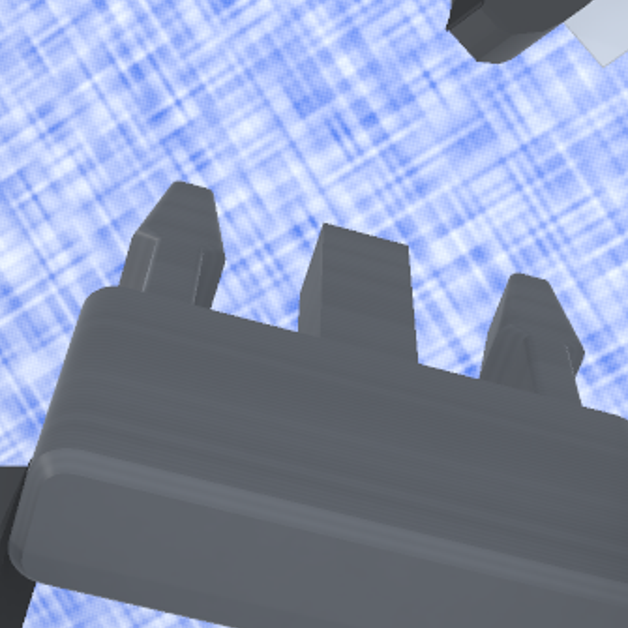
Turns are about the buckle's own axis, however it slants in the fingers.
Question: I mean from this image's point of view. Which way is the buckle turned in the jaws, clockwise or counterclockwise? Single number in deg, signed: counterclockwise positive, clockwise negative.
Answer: -16.8
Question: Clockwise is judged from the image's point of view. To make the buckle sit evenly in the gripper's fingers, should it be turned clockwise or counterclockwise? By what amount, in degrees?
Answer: 16.8° counterclockwise
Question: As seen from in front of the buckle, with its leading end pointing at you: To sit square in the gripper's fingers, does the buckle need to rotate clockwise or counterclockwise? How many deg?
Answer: 16.8° clockwise
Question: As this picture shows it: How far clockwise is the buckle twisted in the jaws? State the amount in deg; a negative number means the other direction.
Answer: 16.8
